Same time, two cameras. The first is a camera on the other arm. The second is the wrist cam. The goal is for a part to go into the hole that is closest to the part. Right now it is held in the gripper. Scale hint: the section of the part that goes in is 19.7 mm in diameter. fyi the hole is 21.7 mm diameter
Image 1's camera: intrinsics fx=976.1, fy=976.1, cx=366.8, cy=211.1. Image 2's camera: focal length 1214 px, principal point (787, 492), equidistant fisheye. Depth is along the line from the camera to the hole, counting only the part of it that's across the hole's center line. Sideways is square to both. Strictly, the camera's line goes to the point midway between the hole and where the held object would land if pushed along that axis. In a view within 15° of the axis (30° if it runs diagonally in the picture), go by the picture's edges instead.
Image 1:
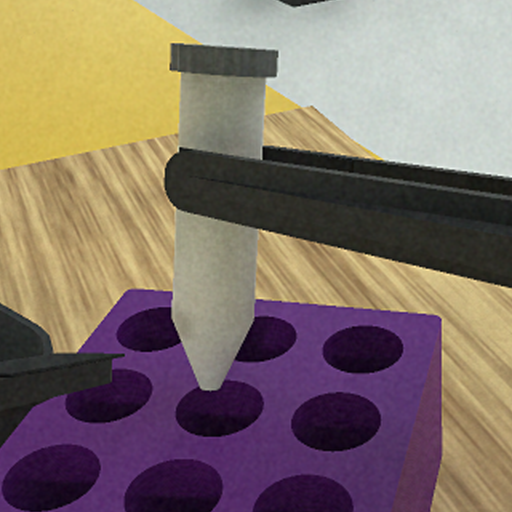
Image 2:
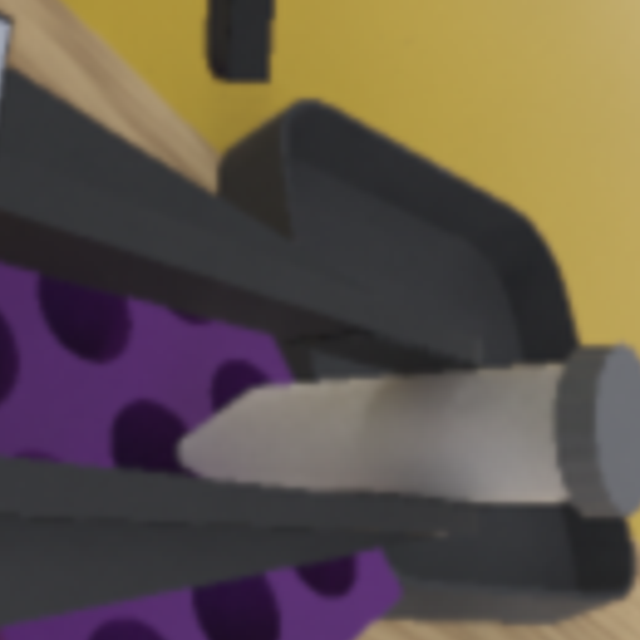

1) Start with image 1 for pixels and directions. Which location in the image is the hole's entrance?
(219, 407)
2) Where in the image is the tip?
(210, 387)
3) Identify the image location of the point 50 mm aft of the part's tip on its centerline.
(218, 186)
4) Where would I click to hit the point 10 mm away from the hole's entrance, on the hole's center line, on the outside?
(215, 374)
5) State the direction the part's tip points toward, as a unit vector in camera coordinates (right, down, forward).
[-0.07, 0.98, 0.17]
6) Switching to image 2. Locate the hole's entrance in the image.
(158, 457)
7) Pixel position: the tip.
(187, 452)
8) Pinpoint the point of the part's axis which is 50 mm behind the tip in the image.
(429, 439)
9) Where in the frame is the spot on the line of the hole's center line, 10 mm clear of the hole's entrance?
(194, 436)
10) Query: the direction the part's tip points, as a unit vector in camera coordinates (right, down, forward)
[-0.97, 0.02, 0.24]
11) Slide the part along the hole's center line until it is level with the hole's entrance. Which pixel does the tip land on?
(171, 461)
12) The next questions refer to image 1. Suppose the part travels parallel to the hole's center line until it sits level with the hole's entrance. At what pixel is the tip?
(212, 402)
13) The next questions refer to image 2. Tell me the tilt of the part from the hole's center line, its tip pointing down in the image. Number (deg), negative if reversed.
-19
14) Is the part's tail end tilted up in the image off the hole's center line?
No
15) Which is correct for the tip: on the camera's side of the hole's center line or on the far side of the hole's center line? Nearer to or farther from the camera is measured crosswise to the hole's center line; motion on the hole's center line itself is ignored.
Far side
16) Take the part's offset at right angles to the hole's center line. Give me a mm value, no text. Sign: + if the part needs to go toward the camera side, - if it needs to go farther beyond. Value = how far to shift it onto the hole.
3
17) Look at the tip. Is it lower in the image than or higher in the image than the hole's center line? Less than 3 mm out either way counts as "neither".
neither
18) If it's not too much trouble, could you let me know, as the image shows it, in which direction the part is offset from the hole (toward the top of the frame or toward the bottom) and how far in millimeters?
Toward the bottom of the frame, 2 mm
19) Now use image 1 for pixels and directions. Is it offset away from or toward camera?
Away
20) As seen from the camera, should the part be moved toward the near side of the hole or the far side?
near
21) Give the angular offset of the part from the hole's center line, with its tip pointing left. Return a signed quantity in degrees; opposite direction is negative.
10
